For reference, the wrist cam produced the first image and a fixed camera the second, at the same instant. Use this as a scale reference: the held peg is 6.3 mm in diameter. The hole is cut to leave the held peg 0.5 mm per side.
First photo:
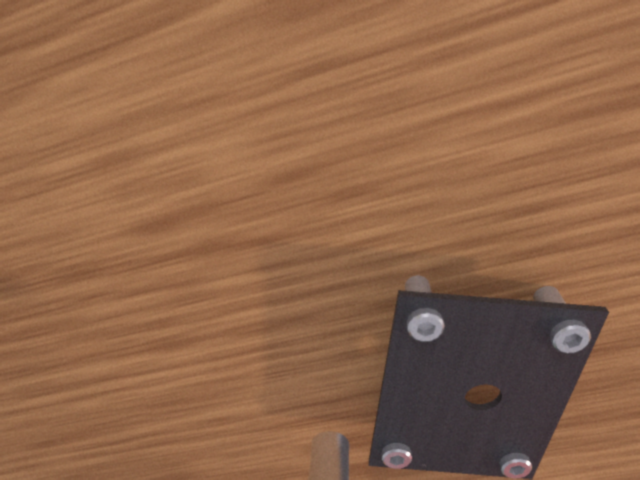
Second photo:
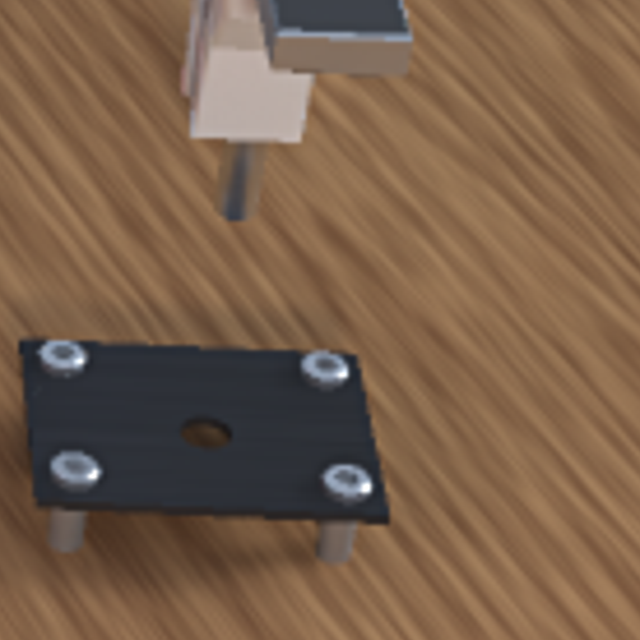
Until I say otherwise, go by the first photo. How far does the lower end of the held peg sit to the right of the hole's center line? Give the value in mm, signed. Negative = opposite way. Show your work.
Leading end at [330, 442], hole at [483, 397]
Gap along the axis ≈ 16.8 mm
Pushed straight in, it lands at [333, 368]
Its miss has a component of 144.4 px left
Scale that way ≈ 5.09 px/mm
Offset = 144.4 / 5.09 = 28.4 mm
So: -28.4
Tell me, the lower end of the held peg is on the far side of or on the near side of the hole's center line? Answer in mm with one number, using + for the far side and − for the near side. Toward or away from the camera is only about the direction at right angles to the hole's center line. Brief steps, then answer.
The first photo: leading end at [330, 442], hole at [483, 397]
The second photo: leading end at [234, 210], hole at [205, 432]
Let g be the gap along the axis, d the offset away from the first photo's camera, and s the offset to the right in the first photo
s ≈ -28.4 mm
In the first photo it looks 1.8 mm out along the axis: 0.76 g + 0.64 d + 0.11 s = 1.8
In the second photo it looks 31.9 mm out along the axis: 0.8 g - 0.26 d - 0.54 s = 31.9
Solving: g = 16.7 mm, d = -12.2 mm
So: -12.2
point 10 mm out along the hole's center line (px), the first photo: [496, 440]
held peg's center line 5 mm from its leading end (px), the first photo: [329, 470]
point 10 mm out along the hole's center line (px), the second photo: [215, 375]
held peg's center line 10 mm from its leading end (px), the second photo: [244, 152]
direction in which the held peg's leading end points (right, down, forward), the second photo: [-0.04, 0.78, 0.62]
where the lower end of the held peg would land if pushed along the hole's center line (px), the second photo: [218, 305]
